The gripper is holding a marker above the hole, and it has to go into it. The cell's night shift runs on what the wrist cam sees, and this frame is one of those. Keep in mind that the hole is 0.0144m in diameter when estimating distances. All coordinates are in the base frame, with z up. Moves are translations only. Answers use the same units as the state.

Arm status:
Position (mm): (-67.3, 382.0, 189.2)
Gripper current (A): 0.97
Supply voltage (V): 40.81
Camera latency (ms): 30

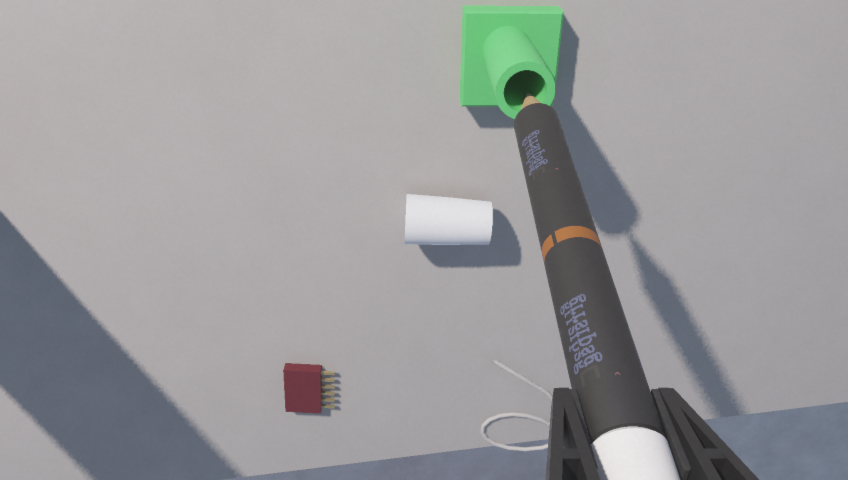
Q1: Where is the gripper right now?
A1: (-67.3, 382.0, 189.2)
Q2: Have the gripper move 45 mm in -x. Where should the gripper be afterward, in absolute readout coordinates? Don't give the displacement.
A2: (-112.3, 382.0, 189.2)
